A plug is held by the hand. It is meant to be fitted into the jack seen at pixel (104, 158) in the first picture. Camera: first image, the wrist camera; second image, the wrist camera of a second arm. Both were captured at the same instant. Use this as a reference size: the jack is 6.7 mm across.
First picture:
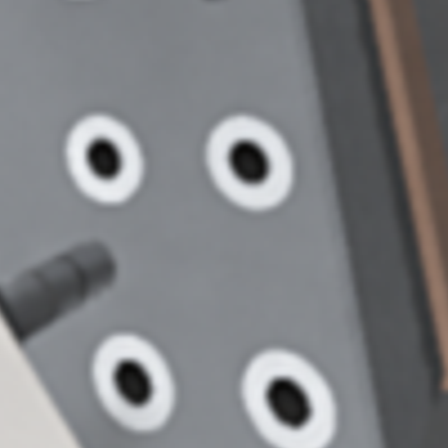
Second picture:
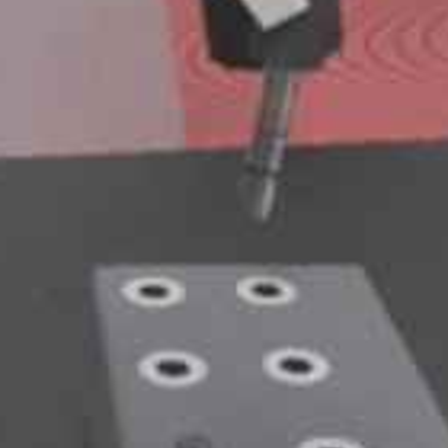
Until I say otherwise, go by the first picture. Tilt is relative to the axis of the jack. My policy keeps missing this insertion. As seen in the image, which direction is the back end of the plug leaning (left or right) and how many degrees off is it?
Left, 6 degrees
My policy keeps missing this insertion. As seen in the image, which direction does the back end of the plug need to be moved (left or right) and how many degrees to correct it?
Right, 6 degrees
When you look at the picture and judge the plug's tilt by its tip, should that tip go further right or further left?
The tip should go further left.
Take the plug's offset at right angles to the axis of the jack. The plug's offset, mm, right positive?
10.4 mm
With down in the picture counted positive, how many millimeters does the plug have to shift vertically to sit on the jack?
-5.7 mm
